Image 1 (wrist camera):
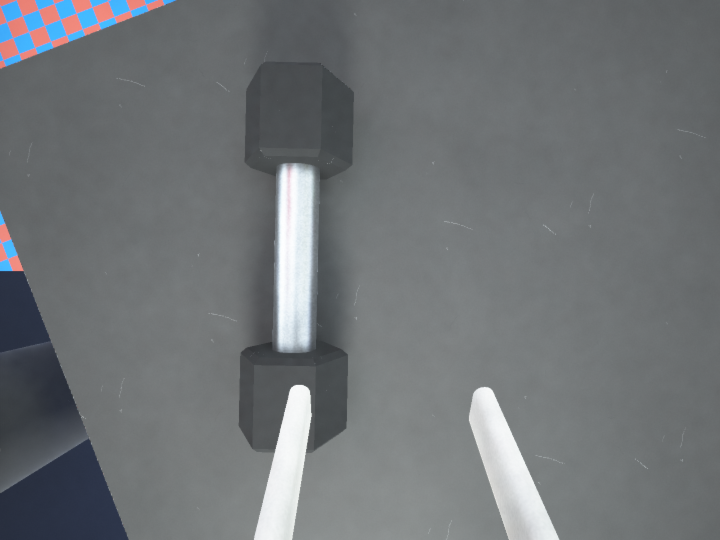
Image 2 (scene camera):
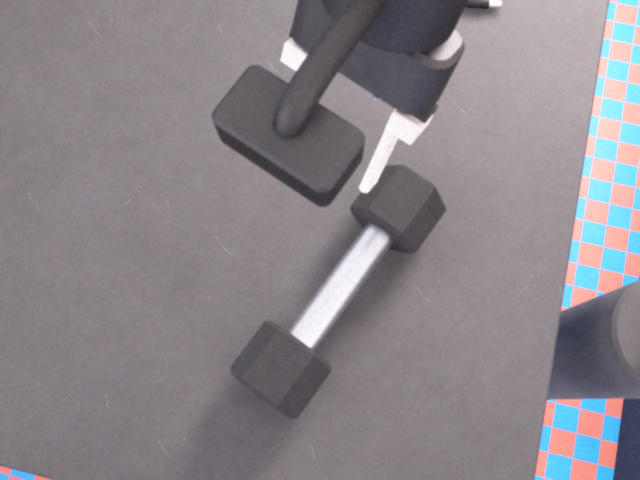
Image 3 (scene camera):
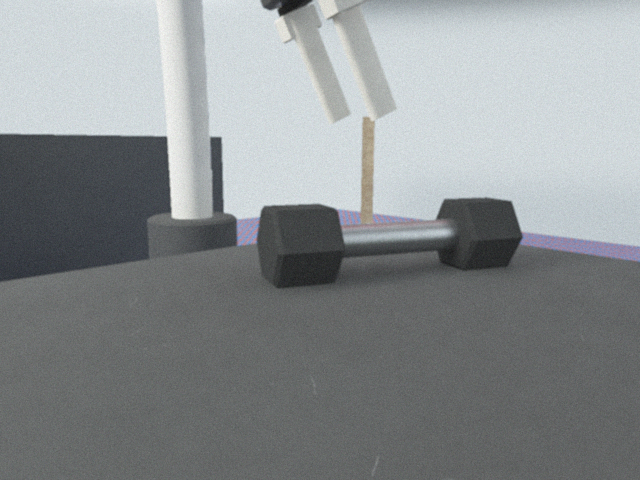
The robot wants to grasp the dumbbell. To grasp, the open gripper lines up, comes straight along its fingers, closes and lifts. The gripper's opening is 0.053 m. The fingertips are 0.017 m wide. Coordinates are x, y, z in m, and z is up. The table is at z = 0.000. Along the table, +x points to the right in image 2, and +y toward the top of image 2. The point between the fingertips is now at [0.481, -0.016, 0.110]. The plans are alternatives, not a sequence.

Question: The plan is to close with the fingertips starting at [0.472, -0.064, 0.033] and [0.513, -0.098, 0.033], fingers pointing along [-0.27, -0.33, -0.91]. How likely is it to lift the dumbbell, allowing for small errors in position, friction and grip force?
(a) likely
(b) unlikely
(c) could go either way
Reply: b

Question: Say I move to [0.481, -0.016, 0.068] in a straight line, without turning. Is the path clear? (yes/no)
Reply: yes

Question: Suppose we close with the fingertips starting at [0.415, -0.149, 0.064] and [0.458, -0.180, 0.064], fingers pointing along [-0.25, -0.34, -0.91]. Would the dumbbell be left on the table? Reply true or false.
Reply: true

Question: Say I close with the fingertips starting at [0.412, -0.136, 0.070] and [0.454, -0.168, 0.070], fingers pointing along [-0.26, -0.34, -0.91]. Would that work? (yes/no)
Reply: no

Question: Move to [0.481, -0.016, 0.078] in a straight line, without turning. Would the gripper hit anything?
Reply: No.

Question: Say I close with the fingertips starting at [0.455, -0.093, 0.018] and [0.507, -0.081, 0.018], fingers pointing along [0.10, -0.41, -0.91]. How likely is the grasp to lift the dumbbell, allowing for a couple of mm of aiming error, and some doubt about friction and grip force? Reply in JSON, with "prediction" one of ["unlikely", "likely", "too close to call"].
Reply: {"prediction": "unlikely"}

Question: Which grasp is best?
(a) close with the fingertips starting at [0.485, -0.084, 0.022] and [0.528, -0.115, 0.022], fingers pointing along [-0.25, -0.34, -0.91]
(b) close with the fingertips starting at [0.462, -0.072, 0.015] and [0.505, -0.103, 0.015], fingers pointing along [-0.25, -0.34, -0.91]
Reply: (b)

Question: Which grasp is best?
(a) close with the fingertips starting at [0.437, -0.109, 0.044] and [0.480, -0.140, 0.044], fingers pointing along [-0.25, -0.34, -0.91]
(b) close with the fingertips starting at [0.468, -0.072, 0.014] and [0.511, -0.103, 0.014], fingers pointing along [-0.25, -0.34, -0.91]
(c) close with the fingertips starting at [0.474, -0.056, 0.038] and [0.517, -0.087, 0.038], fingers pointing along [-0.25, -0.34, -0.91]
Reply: (b)

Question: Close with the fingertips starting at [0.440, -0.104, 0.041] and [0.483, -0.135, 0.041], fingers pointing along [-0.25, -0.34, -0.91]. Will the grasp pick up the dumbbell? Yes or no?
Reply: No

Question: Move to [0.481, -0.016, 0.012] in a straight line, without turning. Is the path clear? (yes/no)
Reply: no

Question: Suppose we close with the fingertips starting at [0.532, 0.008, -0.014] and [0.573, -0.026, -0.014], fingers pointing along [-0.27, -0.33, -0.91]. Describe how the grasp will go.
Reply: A finger hits the table on the way in.

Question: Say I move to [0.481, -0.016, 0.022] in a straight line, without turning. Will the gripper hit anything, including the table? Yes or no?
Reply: Yes

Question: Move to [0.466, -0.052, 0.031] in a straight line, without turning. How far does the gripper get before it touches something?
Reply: About 0.079 m
